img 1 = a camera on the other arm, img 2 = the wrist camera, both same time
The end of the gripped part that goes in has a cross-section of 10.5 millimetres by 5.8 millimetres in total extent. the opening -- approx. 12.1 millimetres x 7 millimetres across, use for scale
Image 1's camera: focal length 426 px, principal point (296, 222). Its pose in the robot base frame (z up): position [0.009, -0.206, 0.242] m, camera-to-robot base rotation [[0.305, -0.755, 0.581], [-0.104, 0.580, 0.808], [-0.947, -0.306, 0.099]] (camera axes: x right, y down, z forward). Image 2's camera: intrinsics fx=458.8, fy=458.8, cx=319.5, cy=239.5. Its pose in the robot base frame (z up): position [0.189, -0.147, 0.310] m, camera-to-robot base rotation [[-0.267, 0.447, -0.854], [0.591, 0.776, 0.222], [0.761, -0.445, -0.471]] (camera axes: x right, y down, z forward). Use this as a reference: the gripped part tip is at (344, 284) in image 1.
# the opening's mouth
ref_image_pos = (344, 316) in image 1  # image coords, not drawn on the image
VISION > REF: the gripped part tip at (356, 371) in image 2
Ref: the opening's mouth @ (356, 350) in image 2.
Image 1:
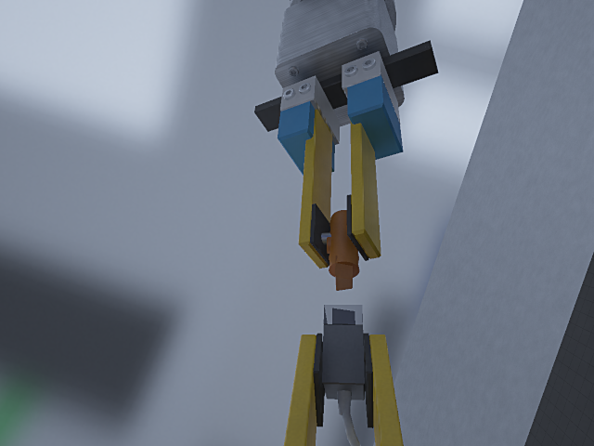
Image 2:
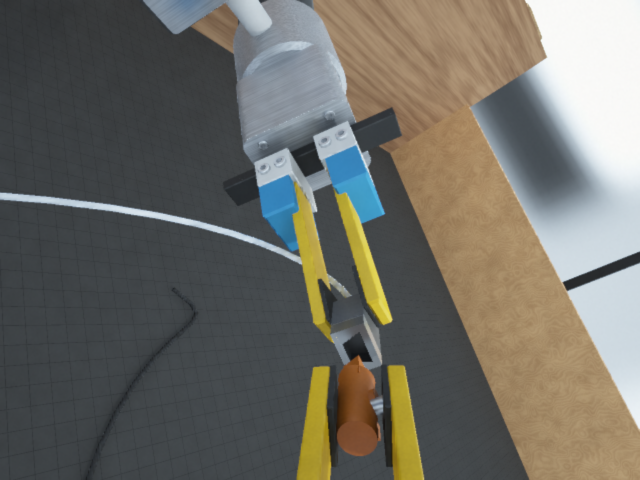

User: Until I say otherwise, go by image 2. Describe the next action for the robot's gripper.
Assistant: It's lined up and straight, so push it straight in.
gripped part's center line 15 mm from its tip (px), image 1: (344, 247)
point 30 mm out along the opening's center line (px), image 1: (344, 239)
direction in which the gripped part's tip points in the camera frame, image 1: [-0.07, 0.80, -0.59]
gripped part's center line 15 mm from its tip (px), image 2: (356, 403)
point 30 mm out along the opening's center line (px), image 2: (356, 411)
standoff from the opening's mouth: 11.6 mm
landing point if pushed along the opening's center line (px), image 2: (356, 350)
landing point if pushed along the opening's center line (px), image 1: (344, 316)
